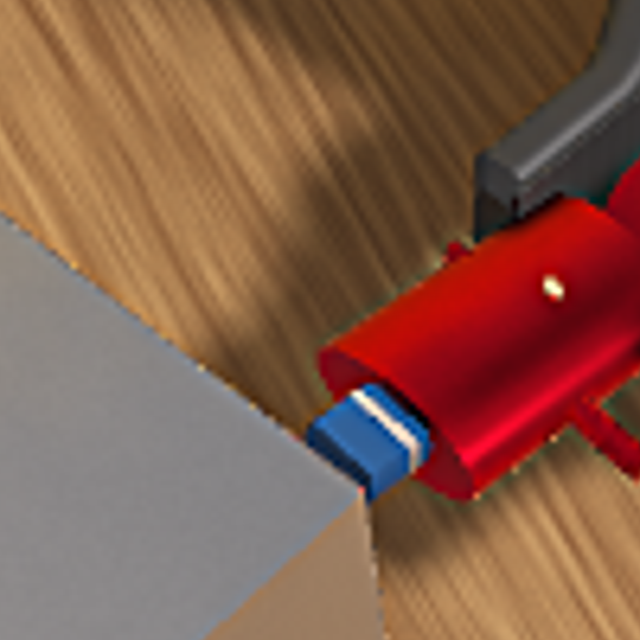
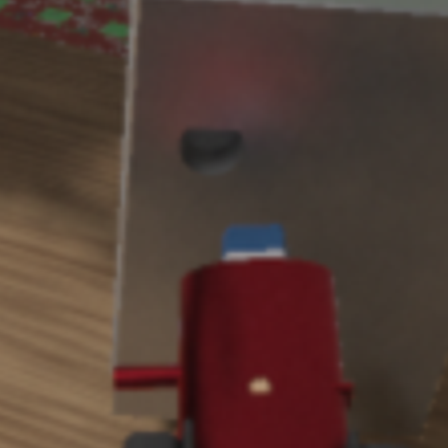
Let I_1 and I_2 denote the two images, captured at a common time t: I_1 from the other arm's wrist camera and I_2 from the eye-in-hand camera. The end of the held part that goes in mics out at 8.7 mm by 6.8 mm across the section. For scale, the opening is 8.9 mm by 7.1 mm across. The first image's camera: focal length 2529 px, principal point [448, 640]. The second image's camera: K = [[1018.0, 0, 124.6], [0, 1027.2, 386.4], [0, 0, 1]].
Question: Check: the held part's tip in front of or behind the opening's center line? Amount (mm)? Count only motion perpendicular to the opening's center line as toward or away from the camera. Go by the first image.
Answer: behind, 9.0 mm
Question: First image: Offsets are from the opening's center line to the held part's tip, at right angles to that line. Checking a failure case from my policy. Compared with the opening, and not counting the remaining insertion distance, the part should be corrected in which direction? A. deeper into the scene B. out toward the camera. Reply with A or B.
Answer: B
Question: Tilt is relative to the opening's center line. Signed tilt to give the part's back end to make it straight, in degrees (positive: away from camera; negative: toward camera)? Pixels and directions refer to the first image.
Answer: -12°
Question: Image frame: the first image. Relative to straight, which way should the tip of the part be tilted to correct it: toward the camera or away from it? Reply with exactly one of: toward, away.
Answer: away
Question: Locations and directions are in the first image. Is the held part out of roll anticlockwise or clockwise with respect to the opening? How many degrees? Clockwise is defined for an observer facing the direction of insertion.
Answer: anticlockwise, 9°
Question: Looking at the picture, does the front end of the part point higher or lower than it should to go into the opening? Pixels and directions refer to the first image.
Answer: higher
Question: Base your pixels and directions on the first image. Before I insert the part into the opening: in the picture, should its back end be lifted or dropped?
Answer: Lifted
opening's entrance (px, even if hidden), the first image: [286, 549]
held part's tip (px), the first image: [337, 465]
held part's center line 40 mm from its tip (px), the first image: [624, 260]
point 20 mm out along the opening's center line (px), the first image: [451, 399]
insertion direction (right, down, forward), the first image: [-0.68, 0.65, -0.34]
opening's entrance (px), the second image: [211, 146]
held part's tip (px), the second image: [254, 238]
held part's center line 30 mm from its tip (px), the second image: [261, 426]
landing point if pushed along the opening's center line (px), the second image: [250, 193]
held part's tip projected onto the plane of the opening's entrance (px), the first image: [243, 550]
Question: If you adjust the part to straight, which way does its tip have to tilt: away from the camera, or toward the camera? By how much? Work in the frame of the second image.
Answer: Away from the camera, 13 degrees
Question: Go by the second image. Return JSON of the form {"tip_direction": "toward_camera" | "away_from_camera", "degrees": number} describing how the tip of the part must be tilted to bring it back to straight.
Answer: {"tip_direction": "away_from_camera", "degrees": 13}
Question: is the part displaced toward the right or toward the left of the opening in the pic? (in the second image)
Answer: toward the right
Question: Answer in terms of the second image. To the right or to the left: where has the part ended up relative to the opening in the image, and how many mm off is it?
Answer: To the right, 5.1 mm
